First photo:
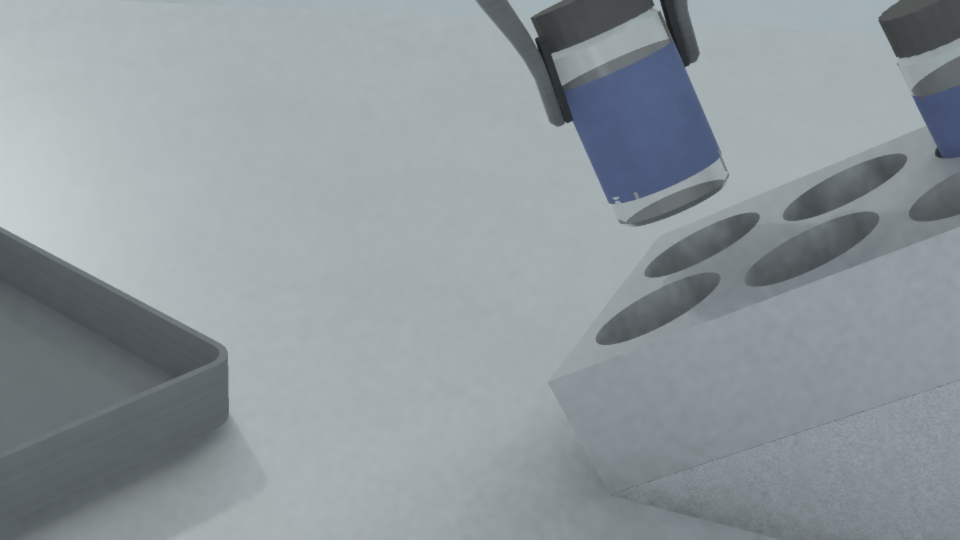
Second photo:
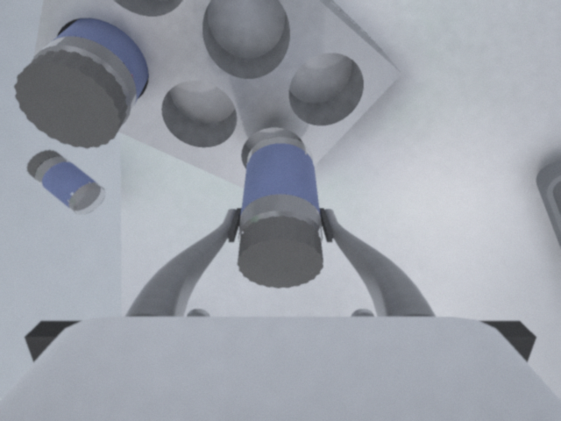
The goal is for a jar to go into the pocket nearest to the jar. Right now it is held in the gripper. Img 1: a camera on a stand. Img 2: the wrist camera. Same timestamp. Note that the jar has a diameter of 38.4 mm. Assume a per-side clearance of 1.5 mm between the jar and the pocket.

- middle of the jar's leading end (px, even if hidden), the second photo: [280, 162]
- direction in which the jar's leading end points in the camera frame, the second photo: [0.00, -0.72, 0.70]
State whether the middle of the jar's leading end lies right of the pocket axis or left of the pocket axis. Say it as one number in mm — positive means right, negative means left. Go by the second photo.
3.6
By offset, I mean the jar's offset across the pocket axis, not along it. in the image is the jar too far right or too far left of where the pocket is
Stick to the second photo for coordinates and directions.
too far right
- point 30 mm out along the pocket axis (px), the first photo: [658, 163]
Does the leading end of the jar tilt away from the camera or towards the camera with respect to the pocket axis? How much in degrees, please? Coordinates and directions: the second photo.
1° away
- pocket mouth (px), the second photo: [273, 156]
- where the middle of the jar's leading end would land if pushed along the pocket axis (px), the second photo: [278, 144]
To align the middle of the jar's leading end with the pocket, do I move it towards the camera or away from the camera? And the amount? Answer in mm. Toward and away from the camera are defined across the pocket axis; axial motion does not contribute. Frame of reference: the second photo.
8.2 mm away
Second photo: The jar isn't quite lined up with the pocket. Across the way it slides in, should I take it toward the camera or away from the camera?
away
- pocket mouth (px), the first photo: [701, 244]
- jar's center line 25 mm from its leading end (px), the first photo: [644, 130]
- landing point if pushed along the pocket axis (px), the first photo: [701, 251]
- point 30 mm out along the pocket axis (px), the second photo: [277, 187]
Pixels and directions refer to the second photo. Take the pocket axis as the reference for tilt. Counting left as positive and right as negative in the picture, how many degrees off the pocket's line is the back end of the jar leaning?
4°
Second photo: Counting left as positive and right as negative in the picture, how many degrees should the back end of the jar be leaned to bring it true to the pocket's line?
-4°
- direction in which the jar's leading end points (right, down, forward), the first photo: [0.41, 0.89, 0.18]
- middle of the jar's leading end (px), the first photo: [675, 203]
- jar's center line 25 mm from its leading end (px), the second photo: [280, 191]
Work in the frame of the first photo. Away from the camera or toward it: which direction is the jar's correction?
Away from the camera.
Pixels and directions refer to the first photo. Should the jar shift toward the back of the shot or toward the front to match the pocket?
Toward the back
